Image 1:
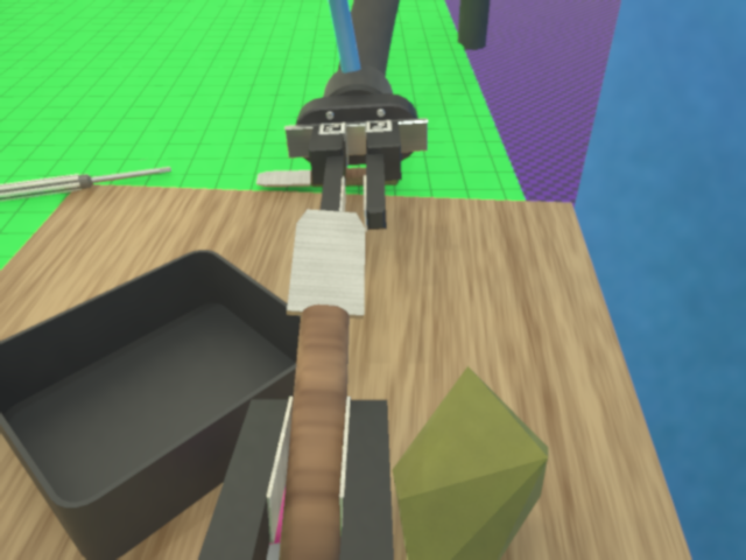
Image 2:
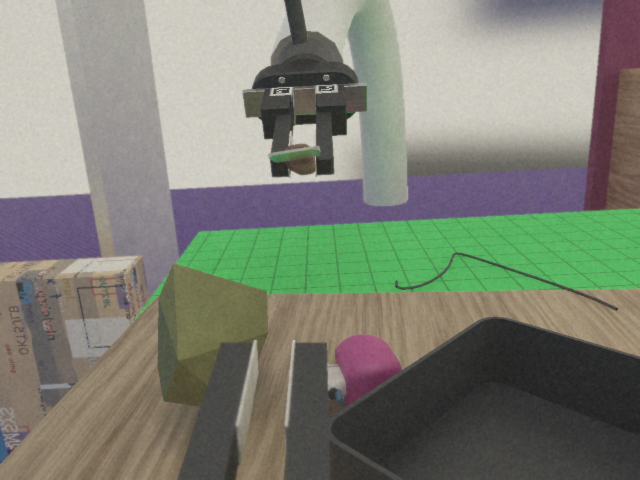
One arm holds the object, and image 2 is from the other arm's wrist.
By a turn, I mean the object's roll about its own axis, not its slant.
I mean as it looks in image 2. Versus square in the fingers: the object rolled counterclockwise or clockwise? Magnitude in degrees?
Counterclockwise, 6 deg
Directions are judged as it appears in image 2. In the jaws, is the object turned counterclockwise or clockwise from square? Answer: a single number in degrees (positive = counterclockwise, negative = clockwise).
6
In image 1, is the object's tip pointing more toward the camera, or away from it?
Away
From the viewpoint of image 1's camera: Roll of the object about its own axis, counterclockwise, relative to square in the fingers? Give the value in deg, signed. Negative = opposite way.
-6
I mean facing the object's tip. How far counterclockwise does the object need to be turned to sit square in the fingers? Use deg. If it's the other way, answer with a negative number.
-6
